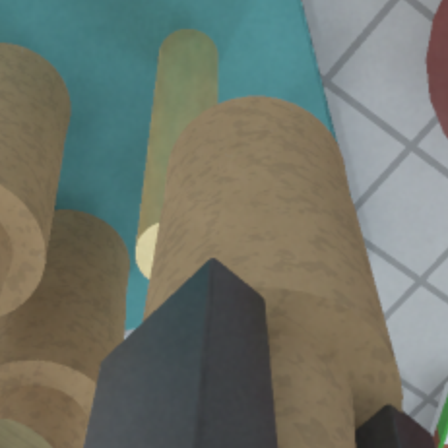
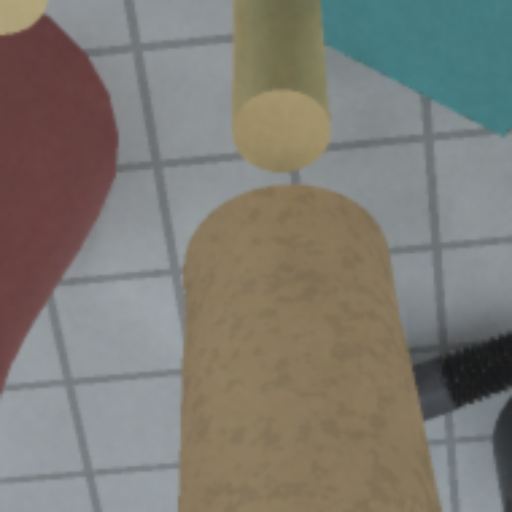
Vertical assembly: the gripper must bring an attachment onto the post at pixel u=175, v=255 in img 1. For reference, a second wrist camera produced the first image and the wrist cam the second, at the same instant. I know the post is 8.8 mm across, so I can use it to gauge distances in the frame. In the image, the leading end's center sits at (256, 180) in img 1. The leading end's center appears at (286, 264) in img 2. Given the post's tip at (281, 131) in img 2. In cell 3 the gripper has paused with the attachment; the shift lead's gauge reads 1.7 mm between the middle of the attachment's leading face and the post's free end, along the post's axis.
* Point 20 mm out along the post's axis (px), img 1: (167, 357)
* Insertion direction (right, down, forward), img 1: [-0.06, -0.57, 0.82]
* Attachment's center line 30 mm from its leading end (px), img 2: (308, 506)
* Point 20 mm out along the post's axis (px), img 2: (286, 268)
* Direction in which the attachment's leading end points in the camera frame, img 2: [-0.04, -0.59, 0.81]
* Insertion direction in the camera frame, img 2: [0.00, -0.56, 0.83]
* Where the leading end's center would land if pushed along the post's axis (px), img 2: (286, 253)
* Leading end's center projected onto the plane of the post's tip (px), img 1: (256, 173)
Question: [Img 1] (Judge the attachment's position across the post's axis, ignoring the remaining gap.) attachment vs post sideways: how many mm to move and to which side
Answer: 9 mm, left
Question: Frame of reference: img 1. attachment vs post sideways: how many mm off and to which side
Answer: 9 mm, right
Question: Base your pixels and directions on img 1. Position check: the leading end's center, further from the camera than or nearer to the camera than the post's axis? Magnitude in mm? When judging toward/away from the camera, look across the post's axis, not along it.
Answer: Nearer, 10 mm
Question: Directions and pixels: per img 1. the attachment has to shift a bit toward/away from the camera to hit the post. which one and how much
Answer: away, 10 mm
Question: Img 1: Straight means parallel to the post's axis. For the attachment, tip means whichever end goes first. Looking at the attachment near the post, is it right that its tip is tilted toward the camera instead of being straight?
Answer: No
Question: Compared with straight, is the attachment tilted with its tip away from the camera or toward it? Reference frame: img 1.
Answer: It's tilted with its tip away from the camera.
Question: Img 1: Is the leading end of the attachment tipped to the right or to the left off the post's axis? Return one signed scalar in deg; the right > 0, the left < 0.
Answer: 0
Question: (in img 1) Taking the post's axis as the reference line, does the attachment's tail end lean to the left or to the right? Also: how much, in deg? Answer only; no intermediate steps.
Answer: 0 deg
